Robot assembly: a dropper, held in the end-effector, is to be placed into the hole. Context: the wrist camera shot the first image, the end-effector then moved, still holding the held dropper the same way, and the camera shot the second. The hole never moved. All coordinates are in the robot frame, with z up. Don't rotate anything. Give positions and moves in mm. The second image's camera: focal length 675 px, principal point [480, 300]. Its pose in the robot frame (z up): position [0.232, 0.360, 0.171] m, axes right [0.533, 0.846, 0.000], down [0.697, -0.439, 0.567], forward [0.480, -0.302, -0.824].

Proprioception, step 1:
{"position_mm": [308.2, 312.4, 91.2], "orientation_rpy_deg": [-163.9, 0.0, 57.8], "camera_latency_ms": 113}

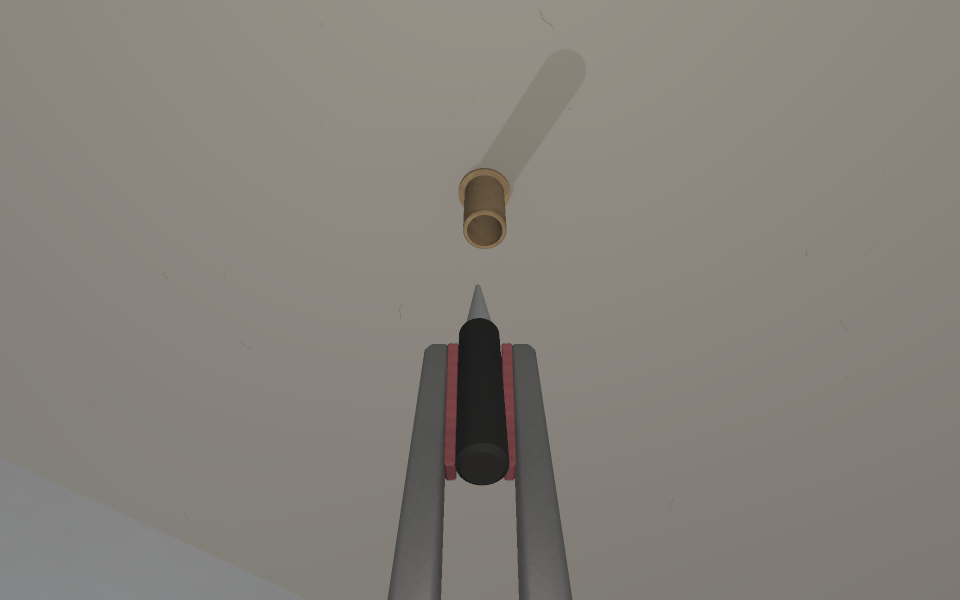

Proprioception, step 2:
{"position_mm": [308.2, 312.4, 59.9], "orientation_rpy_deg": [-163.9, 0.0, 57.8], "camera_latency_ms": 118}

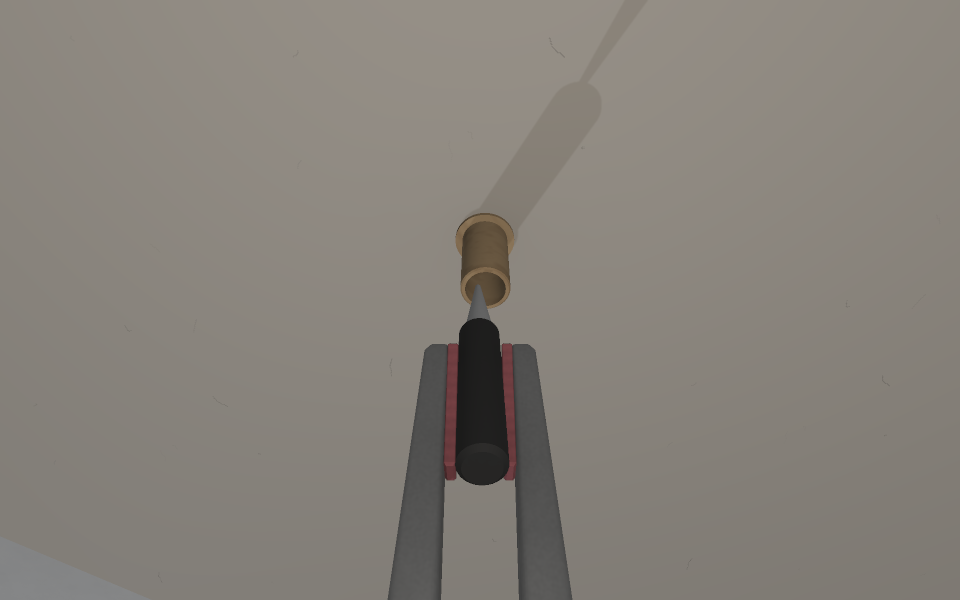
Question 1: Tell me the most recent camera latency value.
118 ms

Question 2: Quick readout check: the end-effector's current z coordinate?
59.9
